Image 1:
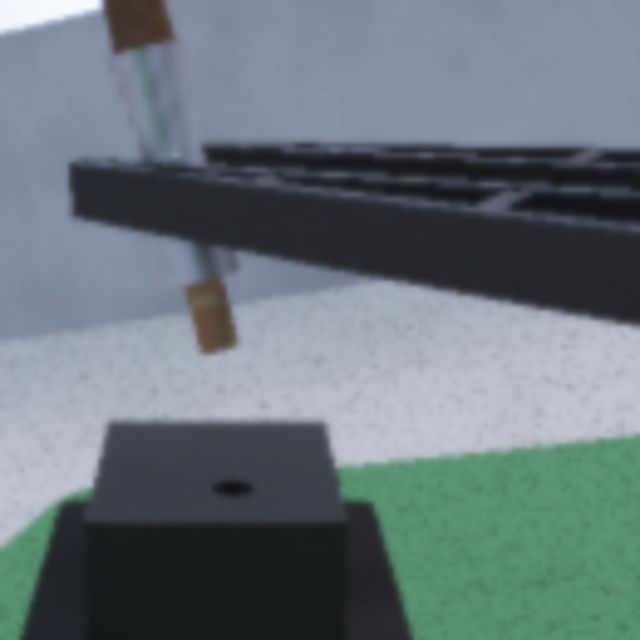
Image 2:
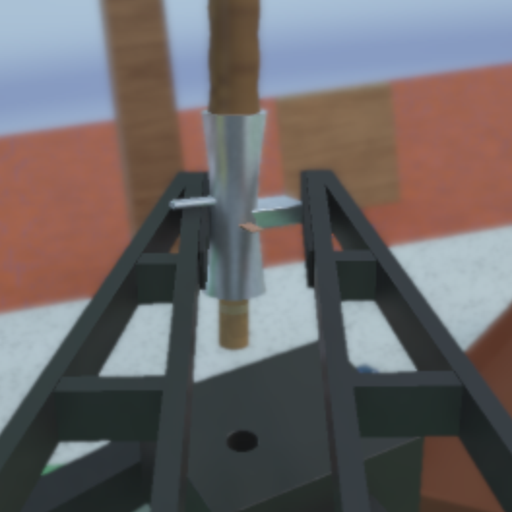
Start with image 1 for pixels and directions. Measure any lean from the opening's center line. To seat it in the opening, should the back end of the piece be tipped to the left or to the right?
right
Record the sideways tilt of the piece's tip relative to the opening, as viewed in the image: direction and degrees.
Right, 14°
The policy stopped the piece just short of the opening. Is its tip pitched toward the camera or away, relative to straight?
Its tip is pitched toward the camera.
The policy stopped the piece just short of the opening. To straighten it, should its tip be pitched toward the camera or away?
Its tip should be pitched away from the camera.
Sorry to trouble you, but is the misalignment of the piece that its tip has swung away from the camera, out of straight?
No
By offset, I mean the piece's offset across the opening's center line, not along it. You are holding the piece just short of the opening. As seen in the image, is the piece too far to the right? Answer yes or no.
No
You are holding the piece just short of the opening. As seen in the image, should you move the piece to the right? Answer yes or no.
Yes
